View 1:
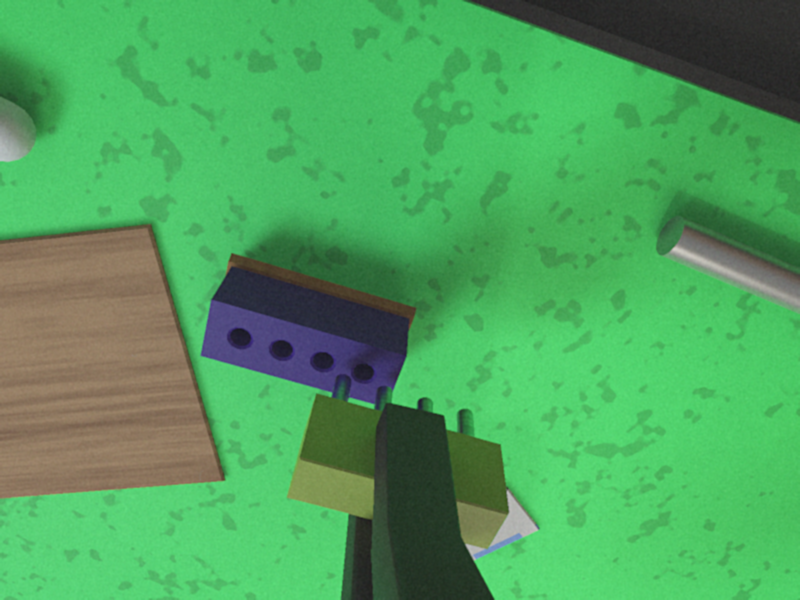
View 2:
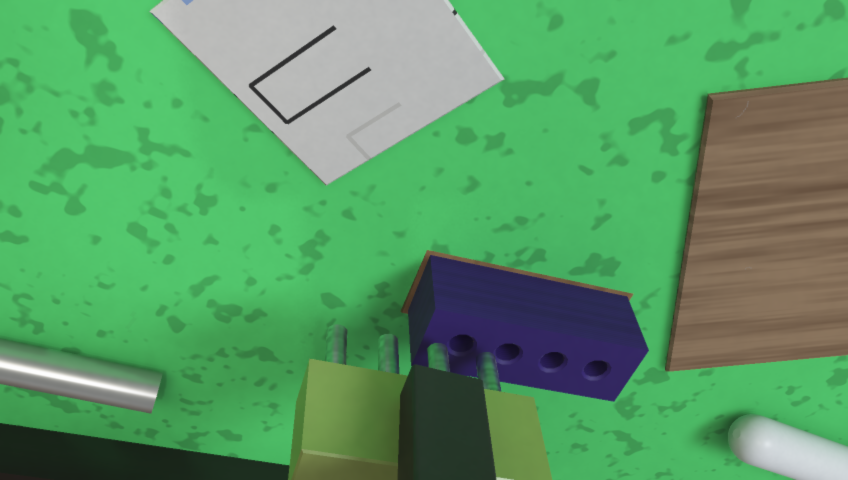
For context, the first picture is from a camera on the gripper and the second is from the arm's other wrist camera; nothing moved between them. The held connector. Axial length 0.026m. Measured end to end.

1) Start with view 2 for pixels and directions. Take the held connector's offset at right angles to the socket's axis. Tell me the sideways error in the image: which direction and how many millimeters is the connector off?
Left, 18.2 mm
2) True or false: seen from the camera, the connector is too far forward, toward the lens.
True
